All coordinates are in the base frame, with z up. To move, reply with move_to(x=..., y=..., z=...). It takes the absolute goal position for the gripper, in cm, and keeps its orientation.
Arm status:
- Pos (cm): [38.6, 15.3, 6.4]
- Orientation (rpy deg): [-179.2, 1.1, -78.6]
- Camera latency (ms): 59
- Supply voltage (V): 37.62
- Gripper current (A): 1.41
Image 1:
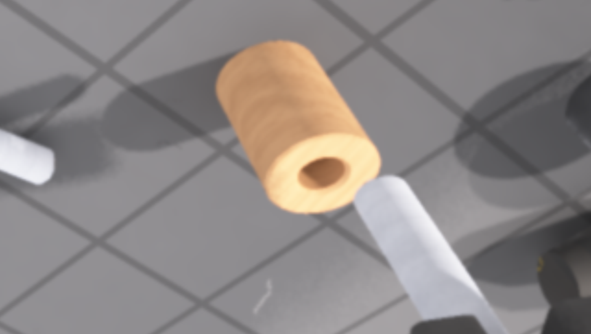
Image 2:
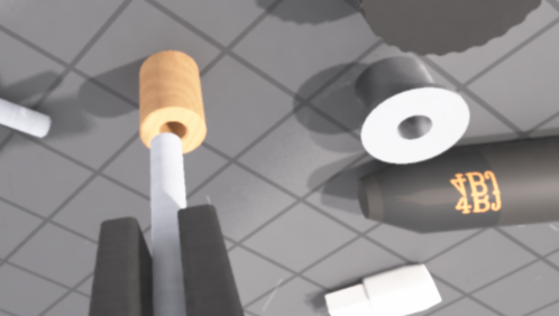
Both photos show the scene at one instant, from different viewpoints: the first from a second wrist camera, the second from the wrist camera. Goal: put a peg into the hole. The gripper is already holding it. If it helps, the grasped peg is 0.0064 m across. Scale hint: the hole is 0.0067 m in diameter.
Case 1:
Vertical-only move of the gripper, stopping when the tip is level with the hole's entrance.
move_to(x=38.6, y=15.3, z=5.0)
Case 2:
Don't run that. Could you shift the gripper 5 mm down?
move_to(x=38.6, y=15.3, z=5.9)
